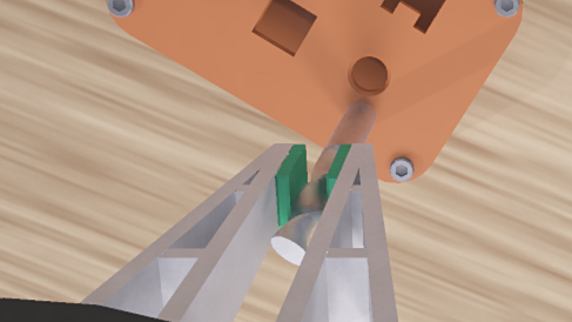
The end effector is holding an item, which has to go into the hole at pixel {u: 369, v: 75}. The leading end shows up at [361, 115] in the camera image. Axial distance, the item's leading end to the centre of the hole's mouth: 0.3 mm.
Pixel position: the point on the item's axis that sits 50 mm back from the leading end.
[317, 199]
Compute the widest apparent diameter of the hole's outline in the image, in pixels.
37 px
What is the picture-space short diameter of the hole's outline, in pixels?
35 px
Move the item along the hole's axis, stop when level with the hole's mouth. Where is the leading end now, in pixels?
[361, 115]
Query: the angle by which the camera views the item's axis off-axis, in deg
20 degrees
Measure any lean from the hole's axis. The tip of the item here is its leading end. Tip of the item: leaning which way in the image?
Right
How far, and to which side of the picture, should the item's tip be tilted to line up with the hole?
2° to the left
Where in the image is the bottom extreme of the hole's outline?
[369, 92]
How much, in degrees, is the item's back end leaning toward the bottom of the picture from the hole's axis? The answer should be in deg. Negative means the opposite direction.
3
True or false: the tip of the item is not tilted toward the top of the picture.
False
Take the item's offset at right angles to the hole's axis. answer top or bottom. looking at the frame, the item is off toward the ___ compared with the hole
bottom
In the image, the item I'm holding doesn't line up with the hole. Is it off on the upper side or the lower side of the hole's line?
lower
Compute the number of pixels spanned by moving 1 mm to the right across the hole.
4.3
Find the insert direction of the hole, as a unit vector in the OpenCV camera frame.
[-0.01, -0.22, 0.97]
